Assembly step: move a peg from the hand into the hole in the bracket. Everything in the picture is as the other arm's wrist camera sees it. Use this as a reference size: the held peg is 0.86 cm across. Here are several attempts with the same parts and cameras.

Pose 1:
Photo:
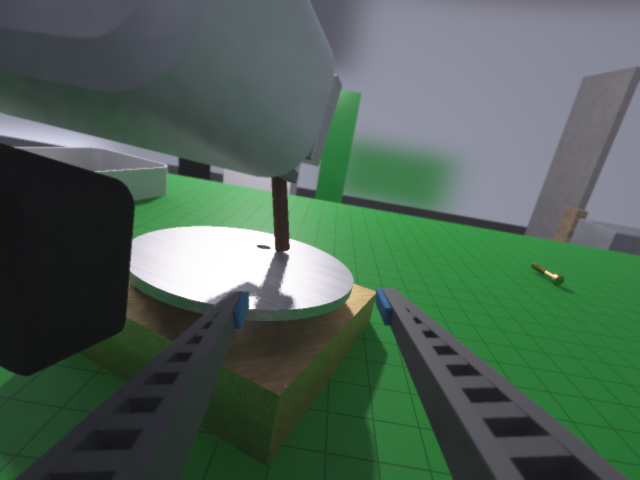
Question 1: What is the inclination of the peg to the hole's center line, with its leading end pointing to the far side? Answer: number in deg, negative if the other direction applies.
-7
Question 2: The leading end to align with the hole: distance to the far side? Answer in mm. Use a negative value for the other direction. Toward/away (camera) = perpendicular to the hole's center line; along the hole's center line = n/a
+4.9
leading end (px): [282, 250]
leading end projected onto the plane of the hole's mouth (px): [282, 252]

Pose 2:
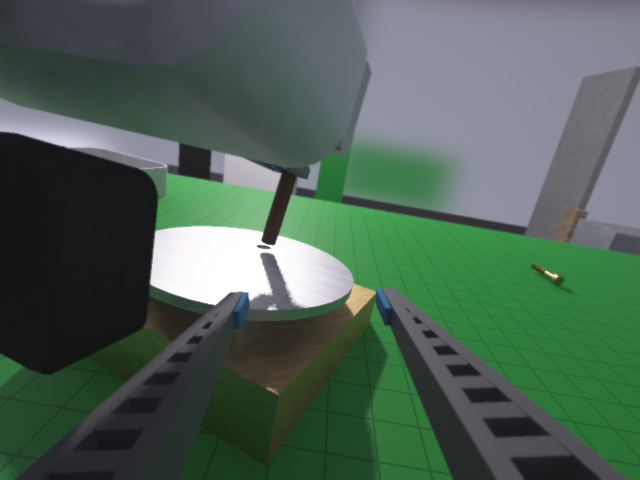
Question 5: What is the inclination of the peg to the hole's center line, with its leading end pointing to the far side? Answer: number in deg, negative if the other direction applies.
-4
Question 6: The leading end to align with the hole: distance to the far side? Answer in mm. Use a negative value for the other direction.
+6.1
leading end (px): [267, 243]
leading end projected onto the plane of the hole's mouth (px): [266, 250]

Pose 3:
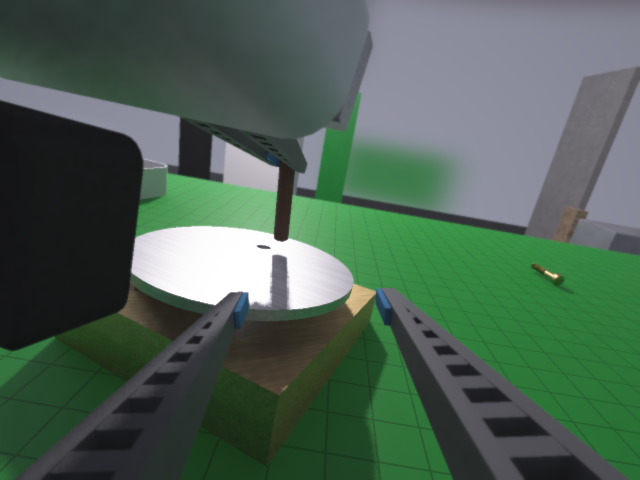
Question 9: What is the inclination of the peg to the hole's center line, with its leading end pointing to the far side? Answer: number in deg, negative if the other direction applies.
+5
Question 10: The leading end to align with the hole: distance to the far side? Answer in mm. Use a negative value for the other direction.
+2.4
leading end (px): [280, 239]
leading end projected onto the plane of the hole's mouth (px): [278, 250]

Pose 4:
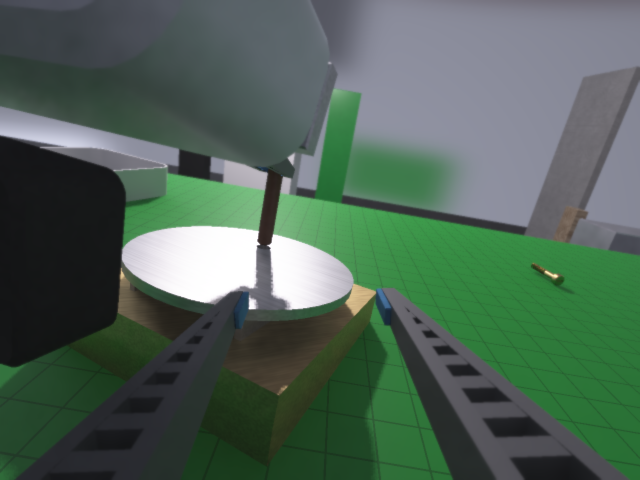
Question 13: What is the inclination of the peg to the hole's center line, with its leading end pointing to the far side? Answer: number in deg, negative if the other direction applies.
0
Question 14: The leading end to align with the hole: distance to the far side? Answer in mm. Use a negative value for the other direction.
+0.1
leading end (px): [264, 243]
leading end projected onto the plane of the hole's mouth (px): [263, 247]

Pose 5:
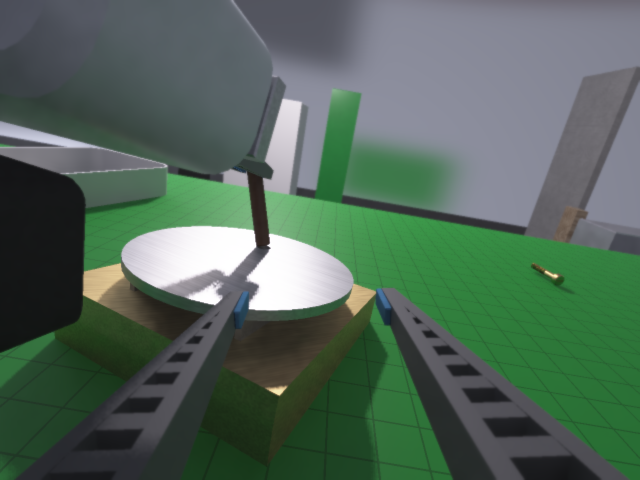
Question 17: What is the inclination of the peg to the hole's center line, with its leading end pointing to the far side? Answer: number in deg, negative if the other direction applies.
-12
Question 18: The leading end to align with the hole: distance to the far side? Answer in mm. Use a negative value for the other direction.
+1.3
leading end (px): [263, 245]
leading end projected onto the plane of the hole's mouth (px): [262, 247]

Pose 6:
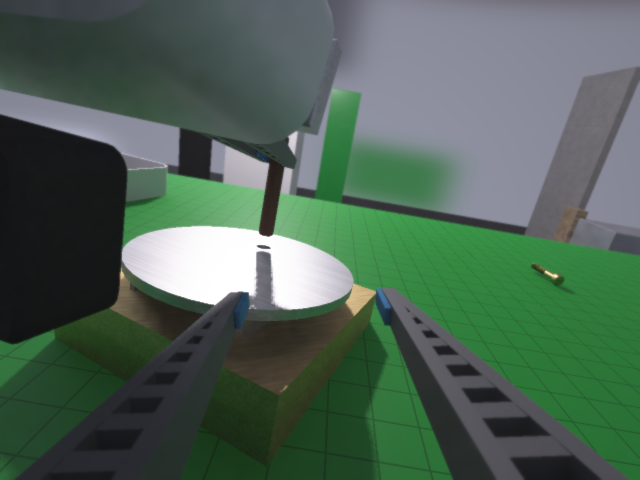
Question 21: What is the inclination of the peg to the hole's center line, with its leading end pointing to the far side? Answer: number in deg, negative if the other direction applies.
0
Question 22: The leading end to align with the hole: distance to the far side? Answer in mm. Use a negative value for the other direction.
0.0
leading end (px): [265, 235]
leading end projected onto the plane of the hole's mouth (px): [263, 247]
